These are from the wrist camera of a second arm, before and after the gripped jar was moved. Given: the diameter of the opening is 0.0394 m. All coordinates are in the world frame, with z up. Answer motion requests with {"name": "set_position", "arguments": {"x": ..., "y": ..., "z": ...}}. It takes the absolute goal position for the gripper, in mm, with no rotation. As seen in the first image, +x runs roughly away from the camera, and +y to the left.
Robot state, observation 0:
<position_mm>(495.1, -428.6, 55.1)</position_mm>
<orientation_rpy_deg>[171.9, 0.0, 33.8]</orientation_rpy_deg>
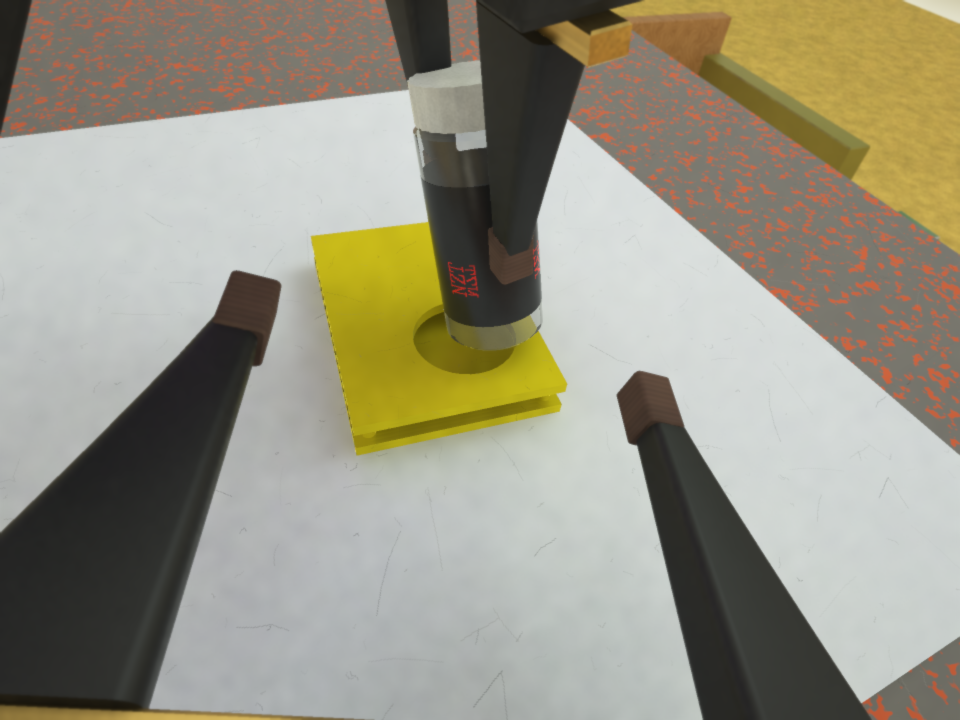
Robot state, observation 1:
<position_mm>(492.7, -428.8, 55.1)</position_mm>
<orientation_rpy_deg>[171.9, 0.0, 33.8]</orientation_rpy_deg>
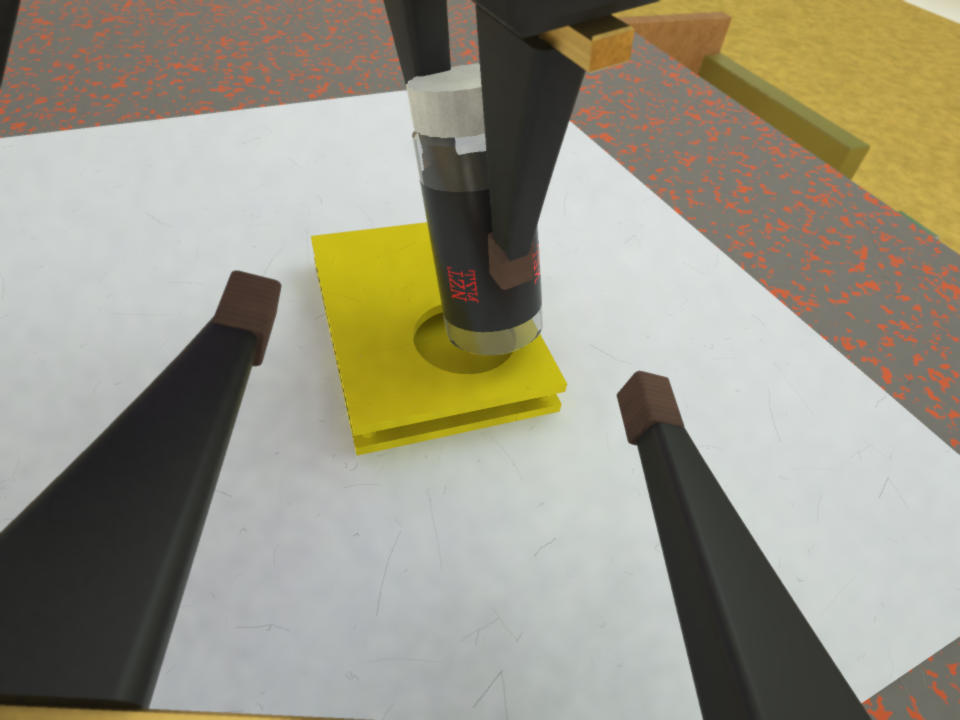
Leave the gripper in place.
{"name": "set_position", "arguments": {"x": 492.7, "y": -428.8, "z": 55.1}}

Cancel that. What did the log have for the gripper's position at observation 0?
(495.1, -428.6, 55.1)
